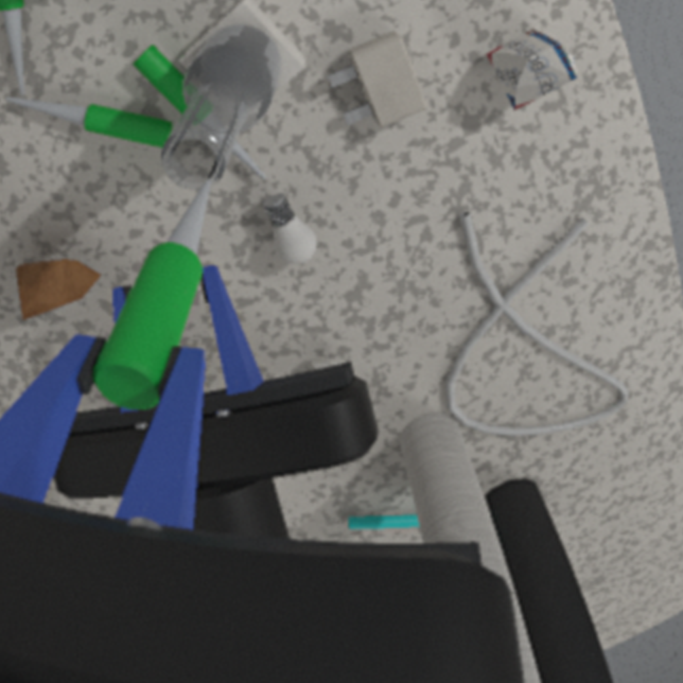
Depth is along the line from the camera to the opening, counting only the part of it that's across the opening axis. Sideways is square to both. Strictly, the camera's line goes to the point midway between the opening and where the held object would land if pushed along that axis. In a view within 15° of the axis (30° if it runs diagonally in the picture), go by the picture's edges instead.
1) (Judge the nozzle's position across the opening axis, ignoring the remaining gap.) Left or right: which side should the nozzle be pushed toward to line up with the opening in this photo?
left

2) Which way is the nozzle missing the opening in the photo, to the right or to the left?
It's missing it to the right.

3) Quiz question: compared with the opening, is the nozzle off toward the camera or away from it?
Away from it

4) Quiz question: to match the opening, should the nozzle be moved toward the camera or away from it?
Toward it

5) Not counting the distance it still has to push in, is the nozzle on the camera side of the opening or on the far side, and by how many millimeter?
On the far side, 2.9 mm.
